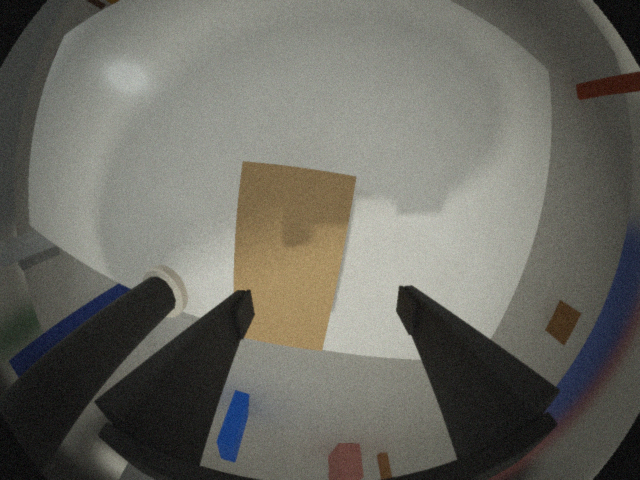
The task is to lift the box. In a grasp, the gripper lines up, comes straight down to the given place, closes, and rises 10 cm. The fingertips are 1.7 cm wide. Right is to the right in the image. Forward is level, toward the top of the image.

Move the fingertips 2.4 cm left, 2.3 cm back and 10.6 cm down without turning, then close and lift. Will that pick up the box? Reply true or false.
false

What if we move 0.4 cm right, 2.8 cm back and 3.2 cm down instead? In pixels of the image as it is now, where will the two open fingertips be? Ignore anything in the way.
[274, 313] and [383, 310]

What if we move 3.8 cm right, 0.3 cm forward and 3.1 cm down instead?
[321, 278] and [433, 272]

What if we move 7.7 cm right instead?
[390, 303] and [497, 288]

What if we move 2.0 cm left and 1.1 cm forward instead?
[218, 283] and [364, 282]

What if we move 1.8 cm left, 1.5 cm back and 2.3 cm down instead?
[240, 303] and [358, 303]

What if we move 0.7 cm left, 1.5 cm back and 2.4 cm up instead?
[232, 348] and [393, 347]

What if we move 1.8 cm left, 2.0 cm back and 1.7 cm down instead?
[238, 313] and [358, 313]

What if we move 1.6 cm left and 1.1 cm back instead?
[231, 316] and [368, 316]
